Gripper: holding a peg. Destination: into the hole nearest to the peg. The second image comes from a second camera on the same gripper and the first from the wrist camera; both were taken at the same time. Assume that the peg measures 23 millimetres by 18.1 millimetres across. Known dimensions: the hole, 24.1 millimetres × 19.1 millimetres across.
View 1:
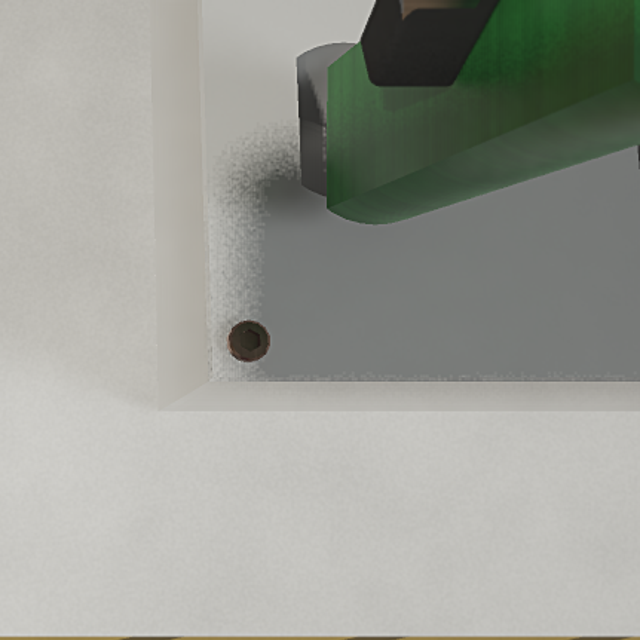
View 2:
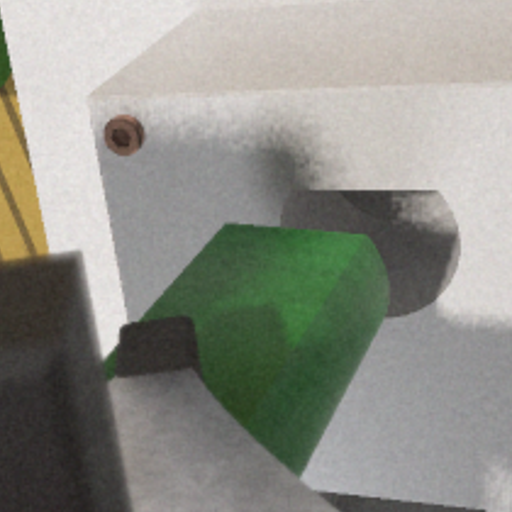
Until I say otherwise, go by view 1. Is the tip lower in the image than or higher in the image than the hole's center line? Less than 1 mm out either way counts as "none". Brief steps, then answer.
Tip at [375, 138], hole at [347, 120]
Gap along the axis ≈ 10.5 mm
Pushed straight in, it lands at [348, 165]
Its miss has a component of 44.3 px down in the image
Scale that way ≈ 6.64 px/mm
Offset = 44.3 / 6.64 = 6.7 mm
=> lower

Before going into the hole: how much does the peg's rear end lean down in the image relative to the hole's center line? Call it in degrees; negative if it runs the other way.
8
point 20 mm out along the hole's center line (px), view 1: [401, 60]
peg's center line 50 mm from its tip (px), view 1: [619, 6]
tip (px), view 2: [300, 274]
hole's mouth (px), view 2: [367, 238]
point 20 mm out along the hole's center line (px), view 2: [337, 317]
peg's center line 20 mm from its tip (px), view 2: [234, 368]
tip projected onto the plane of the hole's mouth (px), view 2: [318, 236]

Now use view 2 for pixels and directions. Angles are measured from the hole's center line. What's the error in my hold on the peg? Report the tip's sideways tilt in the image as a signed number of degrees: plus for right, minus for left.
6°

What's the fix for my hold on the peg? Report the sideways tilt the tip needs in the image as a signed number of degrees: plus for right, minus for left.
-6°
